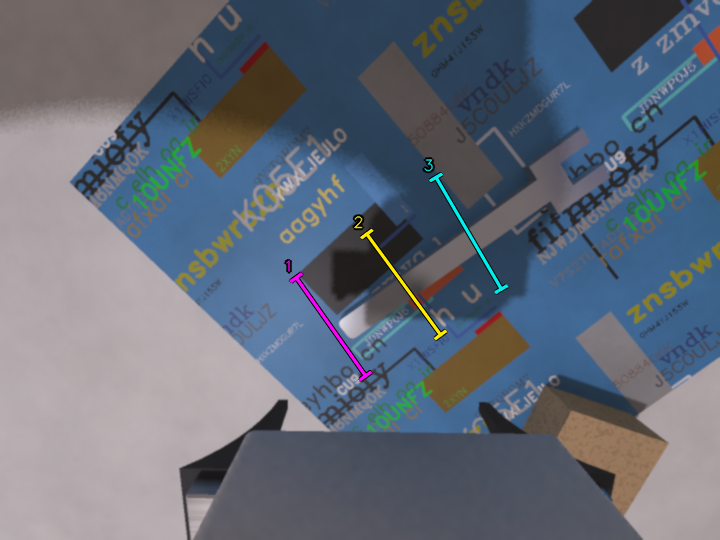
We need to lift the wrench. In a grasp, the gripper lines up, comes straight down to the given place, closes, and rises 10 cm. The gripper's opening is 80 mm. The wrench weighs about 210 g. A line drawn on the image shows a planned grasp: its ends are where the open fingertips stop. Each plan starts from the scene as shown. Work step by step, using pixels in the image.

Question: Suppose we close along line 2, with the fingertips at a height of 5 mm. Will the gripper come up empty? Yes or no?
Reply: Open fingertips: (366, 234) and (440, 334)
Way in: clear.
The fingers overlap it by 4 mm from their tips.
Width at the pads: 14 mm
Once gripped, the pads press on it head-on.
Weight: about 210 g
Center of mass: (472, 238), 50 mm horizontally from the middle of where it's gripped
The pads can hold that.
Answer: No

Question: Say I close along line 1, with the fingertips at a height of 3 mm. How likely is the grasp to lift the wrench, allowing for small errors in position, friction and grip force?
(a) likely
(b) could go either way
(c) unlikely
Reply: Open fingertips: (296, 277) and (365, 375)
Way in: clear.
Between the pads: nothing. They close 5 mm to the side of it.
Answer: c
